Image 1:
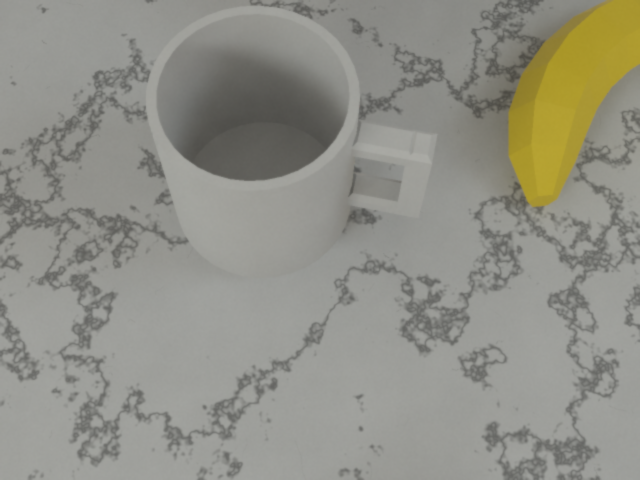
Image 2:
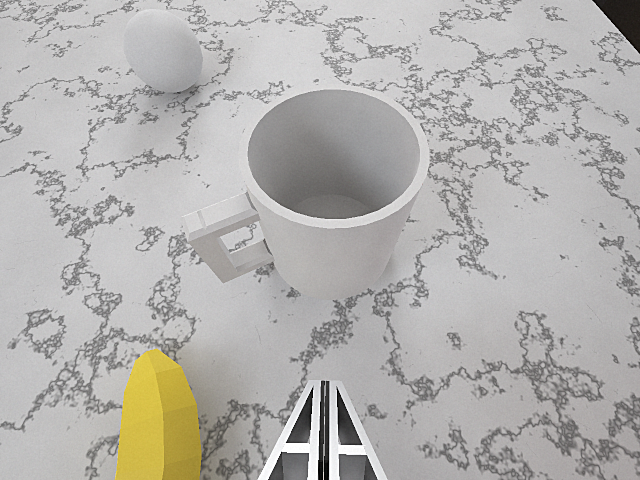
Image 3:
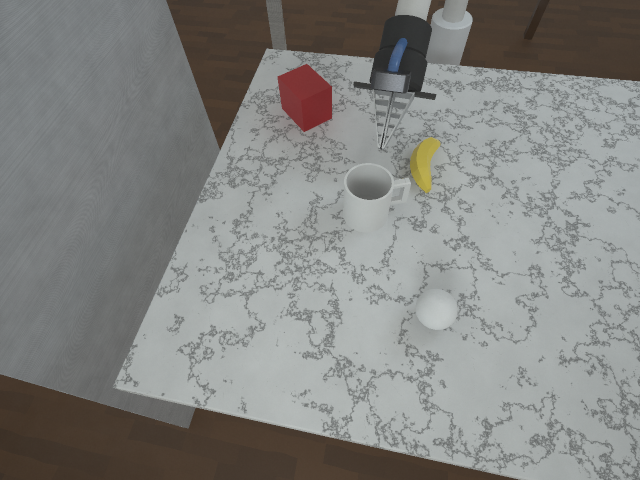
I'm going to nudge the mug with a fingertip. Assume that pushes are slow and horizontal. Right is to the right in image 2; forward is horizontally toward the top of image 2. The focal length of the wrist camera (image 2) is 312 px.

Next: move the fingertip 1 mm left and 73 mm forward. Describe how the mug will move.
It slides along with almost no turn.
